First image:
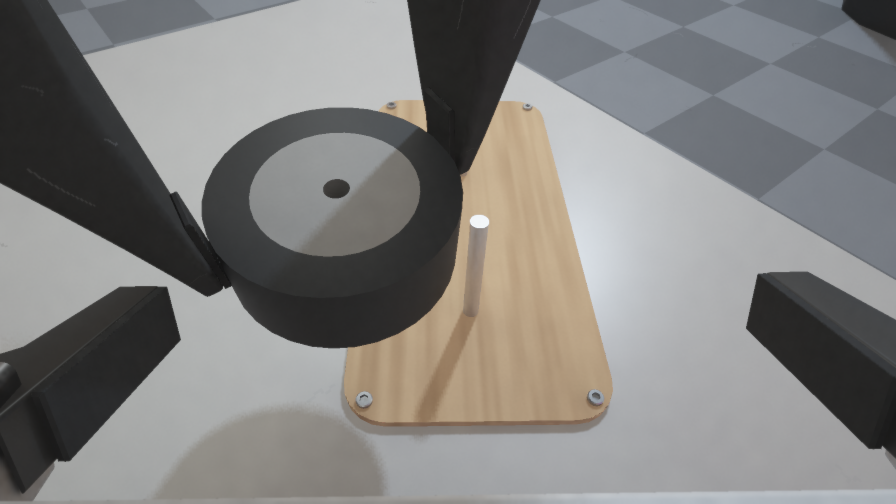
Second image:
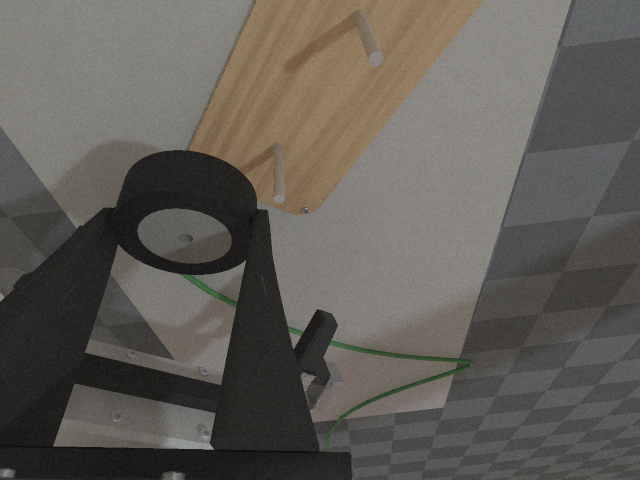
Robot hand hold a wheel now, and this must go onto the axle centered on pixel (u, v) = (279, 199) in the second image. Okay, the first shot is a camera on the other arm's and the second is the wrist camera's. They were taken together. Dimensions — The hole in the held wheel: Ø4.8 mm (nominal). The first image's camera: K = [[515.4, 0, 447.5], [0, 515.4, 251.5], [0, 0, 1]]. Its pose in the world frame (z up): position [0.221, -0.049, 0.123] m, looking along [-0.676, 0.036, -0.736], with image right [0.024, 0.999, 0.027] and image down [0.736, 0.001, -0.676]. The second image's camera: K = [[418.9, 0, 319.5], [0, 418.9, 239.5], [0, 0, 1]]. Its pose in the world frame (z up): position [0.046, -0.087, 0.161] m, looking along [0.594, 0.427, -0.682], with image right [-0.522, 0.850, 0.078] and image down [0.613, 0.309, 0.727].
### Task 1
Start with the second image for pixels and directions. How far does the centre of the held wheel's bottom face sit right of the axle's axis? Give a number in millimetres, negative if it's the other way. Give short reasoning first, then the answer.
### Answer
Leading end at [193, 197], axle at [279, 199]
Gap along the axis ≈ 2.8 mm
Pushed straight on, it lands at [194, 192]
Its miss has a component of 85.4 px left
Scale that way ≈ 2.78 px/mm
Offset = 85.4 / 2.78 = 30.7 mm
Answer: -30.7

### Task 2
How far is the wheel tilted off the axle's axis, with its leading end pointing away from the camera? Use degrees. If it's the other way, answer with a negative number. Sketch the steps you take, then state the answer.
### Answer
Leading end at [193, 197]
10 mm back along its center line: [189, 219]
If it were straight, that would be at [189, 217]
The difference has a component of 2.4 px farther from the camera
At about 2.11 px/mm, that's 2.4 / 2.11 = 1.1 mm
Its back end leans asin(1.1 / 10) = 6° that way, so its leading end points closer to the camera
Answer: -6

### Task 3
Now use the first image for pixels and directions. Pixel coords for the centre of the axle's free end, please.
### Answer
[479, 221]

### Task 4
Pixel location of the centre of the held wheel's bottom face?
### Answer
[346, 249]

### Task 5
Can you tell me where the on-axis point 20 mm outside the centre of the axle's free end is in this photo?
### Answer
[486, 149]

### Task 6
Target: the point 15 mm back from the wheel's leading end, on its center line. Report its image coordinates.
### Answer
[338, 200]

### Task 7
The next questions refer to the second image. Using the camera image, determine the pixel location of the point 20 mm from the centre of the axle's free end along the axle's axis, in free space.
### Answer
[279, 238]

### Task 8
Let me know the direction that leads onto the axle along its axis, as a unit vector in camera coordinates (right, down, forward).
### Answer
[-0.08, -0.73, 0.68]

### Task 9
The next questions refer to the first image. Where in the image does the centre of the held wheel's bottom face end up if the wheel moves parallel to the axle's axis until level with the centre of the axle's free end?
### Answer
[347, 258]
